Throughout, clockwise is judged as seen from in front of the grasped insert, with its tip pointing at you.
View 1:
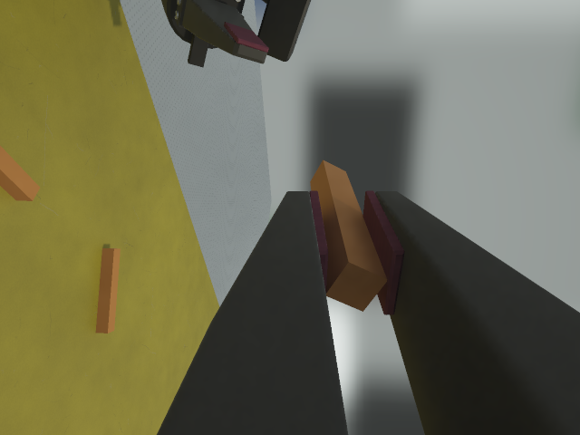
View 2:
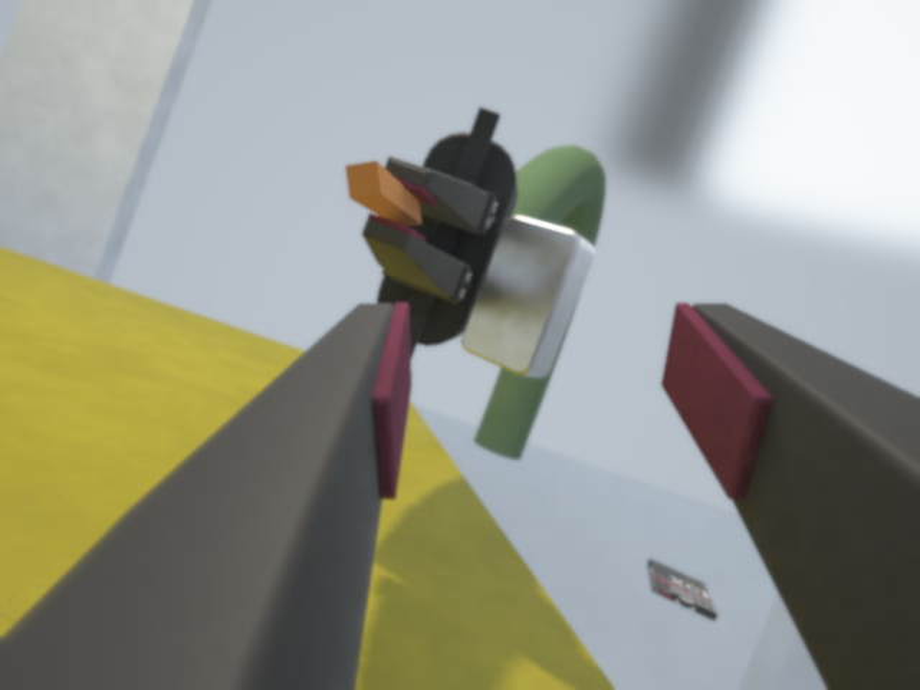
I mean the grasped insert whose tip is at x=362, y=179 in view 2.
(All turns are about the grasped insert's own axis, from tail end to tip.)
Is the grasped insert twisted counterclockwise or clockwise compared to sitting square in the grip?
Counterclockwise
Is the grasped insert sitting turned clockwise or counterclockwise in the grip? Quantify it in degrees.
Counterclockwise, 28°
